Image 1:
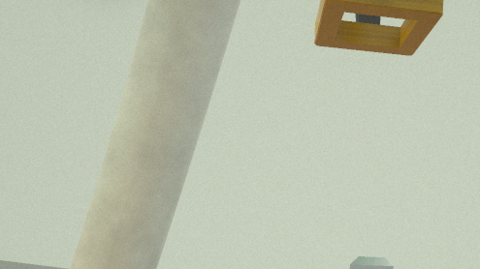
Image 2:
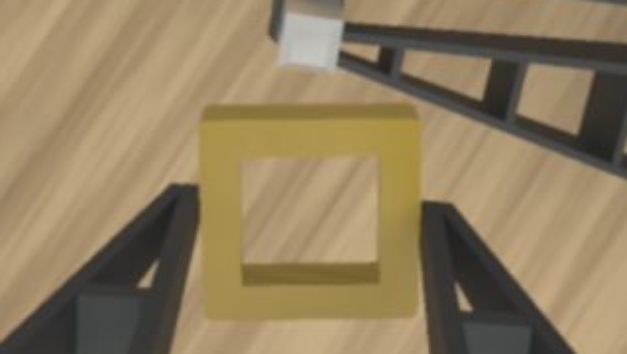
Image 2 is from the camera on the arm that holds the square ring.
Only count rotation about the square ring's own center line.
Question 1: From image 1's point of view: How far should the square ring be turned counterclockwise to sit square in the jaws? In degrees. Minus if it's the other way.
4

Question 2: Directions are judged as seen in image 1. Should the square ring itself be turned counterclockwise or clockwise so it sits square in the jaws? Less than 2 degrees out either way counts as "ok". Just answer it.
Counterclockwise

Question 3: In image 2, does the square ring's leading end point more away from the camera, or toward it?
Away

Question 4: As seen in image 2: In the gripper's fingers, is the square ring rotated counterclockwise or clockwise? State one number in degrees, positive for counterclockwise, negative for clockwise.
4

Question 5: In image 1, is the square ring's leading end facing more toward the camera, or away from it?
Toward

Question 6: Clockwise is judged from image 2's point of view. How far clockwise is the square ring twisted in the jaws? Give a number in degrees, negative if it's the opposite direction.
-4
